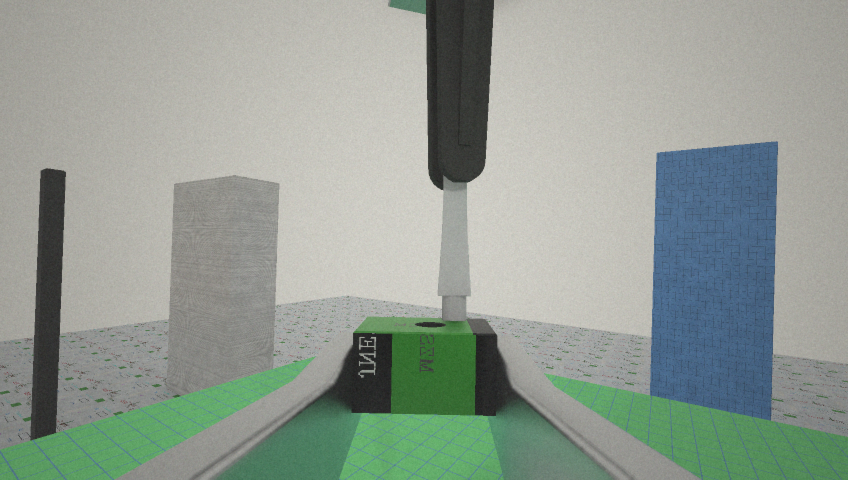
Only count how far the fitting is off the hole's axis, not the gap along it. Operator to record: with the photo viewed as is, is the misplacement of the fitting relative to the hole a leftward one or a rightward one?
Rightward
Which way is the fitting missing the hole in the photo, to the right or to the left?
It's missing it to the right.
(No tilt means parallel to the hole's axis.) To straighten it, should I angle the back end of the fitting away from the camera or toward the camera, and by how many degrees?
Toward the camera, 10 degrees
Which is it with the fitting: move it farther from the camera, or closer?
Move it closer to the camera, 2.9 mm.
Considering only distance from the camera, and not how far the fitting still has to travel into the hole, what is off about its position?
It is too far from the camera
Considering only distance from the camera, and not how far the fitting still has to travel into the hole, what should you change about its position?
Move it closer to the camera
